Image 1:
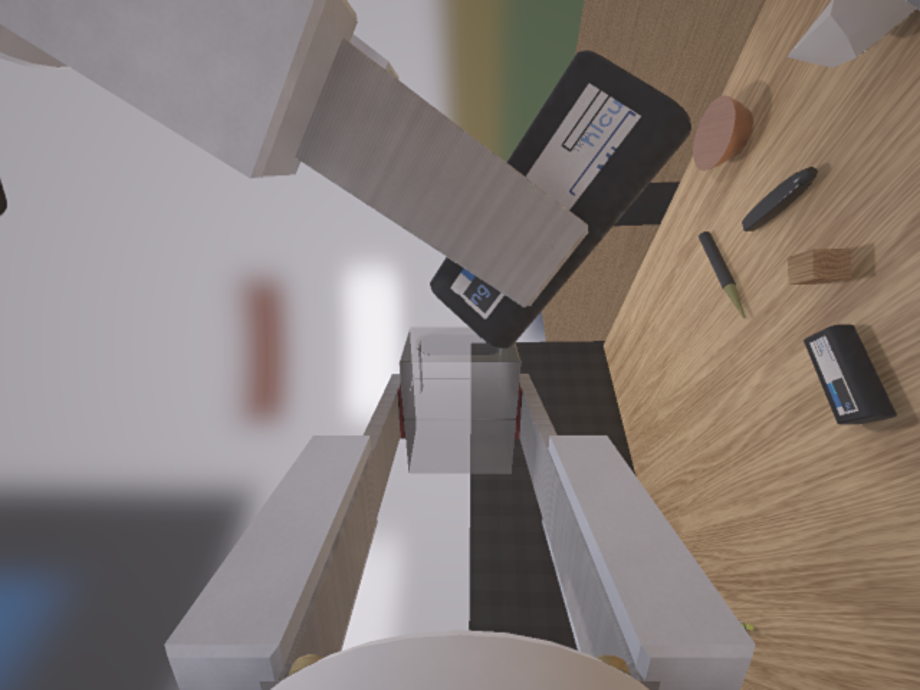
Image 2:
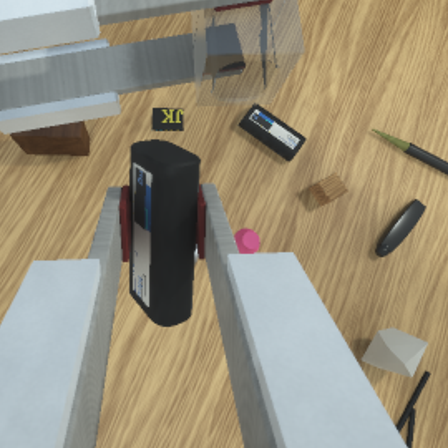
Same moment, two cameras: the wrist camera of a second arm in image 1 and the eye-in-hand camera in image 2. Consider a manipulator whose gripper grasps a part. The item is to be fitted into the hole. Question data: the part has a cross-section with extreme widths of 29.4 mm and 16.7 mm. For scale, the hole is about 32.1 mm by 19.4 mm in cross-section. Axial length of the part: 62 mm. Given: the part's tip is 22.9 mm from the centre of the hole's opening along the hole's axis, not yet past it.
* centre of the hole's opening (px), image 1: [459, 342]
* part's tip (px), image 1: [470, 314]
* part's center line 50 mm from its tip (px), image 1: [594, 147]
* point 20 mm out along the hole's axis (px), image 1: [459, 292]
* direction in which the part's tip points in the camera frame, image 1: [-0.55, 0.72, 0.42]
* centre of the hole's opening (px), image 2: [243, 83]
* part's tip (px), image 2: [163, 150]
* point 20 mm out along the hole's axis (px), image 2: [248, 137]
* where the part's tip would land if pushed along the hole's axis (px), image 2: [161, 89]
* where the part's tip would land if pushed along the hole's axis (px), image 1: [469, 382]

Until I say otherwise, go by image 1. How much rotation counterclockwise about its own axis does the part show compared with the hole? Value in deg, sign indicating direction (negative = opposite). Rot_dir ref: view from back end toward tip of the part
-31

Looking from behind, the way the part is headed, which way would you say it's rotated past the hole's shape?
Clockwise.

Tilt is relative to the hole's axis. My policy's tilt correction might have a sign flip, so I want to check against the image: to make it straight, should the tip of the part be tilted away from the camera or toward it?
The tip should be tilted toward the camera.

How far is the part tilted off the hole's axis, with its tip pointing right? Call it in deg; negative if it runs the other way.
-33

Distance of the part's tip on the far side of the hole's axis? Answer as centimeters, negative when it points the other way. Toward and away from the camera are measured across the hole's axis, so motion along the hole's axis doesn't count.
-2.88

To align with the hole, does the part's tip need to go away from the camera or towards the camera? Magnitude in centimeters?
away, 2.88 cm

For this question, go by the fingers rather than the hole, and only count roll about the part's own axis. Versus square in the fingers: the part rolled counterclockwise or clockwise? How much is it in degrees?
clockwise, 30°

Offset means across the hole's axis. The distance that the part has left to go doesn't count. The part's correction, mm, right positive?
-3.4 mm
